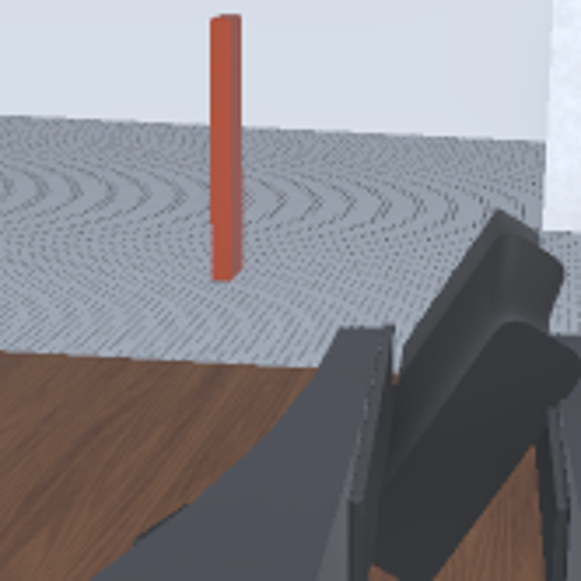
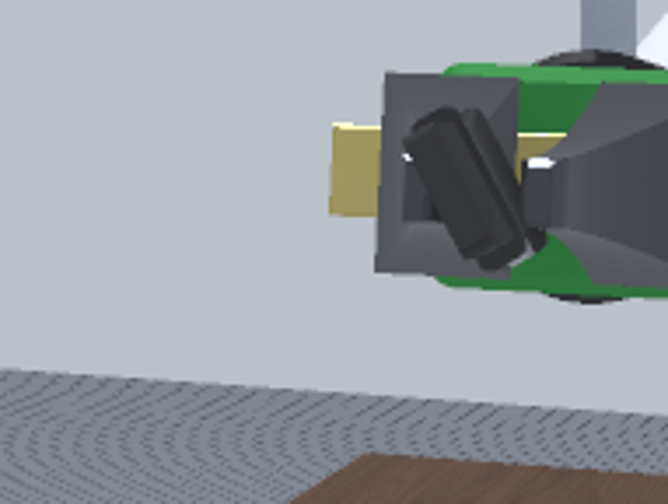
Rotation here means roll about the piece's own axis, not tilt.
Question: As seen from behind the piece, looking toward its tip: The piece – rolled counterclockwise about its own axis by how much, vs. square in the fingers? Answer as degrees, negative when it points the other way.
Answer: -31.1
